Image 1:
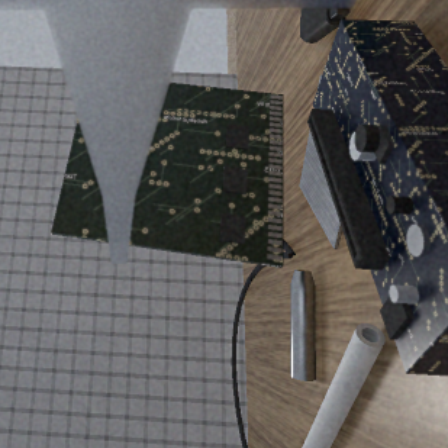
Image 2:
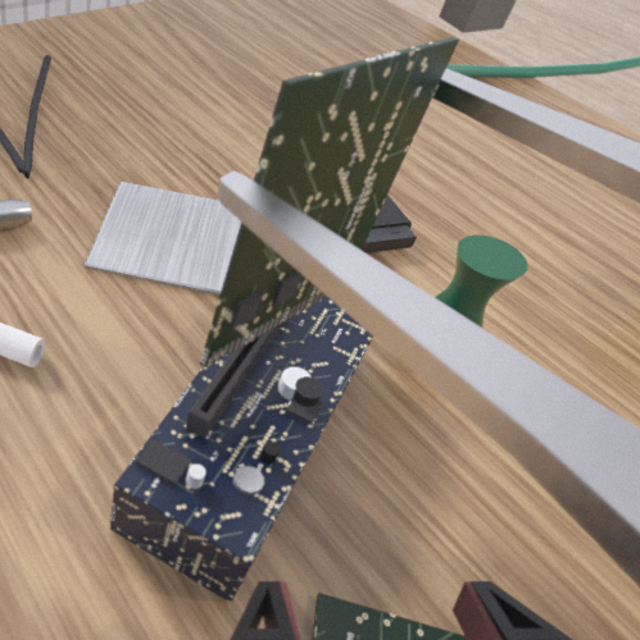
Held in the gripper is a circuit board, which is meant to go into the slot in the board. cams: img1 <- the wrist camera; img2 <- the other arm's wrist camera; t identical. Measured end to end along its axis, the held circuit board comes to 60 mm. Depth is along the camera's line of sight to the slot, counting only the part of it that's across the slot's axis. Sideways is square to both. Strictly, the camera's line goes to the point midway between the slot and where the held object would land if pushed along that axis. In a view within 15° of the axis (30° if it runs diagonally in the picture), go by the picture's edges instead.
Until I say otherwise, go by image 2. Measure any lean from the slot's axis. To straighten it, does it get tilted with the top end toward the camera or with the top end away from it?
Top toward

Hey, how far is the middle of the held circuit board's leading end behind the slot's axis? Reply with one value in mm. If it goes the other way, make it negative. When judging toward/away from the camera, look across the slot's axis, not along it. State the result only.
-5.7

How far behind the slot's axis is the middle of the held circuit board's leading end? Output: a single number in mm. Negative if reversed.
-5.7

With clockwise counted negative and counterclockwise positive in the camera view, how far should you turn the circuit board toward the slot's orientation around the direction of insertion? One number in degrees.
+17°

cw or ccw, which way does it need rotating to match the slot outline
ccw

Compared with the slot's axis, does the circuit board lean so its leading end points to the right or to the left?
left

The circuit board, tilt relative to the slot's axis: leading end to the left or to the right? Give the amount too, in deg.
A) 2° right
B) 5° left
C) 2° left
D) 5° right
C

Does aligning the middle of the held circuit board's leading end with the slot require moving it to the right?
no

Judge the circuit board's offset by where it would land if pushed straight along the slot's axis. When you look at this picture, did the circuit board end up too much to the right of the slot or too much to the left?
right
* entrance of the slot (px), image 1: [329, 178]
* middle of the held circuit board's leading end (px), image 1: [283, 173]
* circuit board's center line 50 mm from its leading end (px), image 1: [106, 151]
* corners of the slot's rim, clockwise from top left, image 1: [310, 117], [356, 253], [354, 257], [309, 121]
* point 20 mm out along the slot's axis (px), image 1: [260, 175]
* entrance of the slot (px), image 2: [250, 344]
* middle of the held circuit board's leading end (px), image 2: [278, 322]
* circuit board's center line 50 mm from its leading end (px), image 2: [359, 116]
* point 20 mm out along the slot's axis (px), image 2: [267, 288]
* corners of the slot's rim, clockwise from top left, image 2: [286, 287], [292, 290], [207, 412], [200, 408]
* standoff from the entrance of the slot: 15.6 mm
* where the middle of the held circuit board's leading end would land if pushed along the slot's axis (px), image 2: [263, 365]
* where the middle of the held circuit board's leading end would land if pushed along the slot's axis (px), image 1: [339, 176]

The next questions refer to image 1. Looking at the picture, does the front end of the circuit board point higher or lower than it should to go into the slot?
lower

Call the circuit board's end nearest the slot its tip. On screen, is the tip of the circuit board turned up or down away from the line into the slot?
down

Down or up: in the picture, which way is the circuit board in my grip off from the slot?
up

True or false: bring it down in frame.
True
